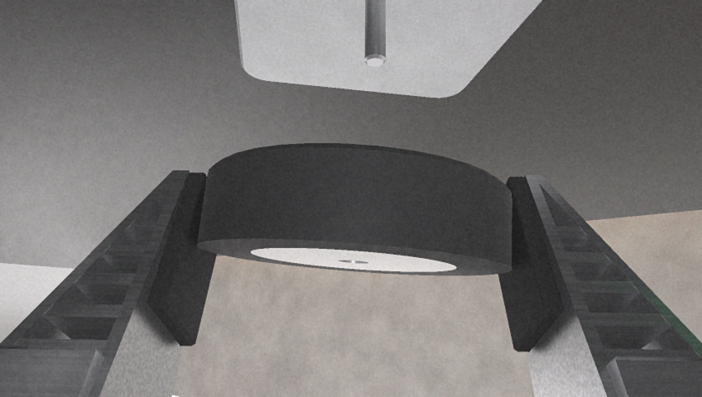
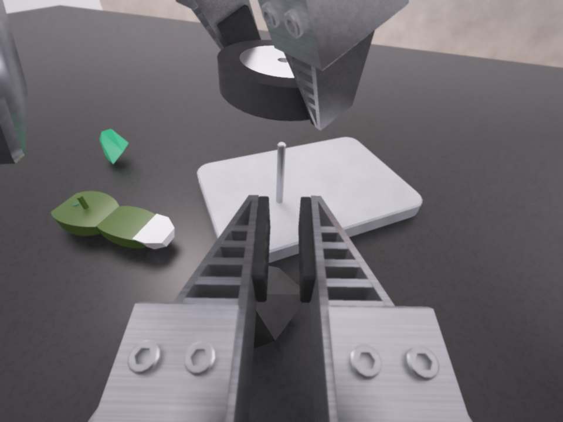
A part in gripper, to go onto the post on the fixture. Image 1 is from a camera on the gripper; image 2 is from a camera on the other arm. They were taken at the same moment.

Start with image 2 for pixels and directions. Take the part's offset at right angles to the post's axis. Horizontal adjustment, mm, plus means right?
1.0 mm

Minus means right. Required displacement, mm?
-1.0 mm

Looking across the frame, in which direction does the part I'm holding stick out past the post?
To the left.

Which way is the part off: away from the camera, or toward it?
toward

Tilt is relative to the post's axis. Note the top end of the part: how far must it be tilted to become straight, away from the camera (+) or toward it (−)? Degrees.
2°

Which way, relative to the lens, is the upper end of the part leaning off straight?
Toward the lens

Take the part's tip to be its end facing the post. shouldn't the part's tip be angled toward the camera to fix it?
yes

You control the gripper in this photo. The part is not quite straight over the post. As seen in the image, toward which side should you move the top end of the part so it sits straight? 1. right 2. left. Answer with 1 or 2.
2

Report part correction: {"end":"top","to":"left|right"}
{"end":"top","to":"left"}
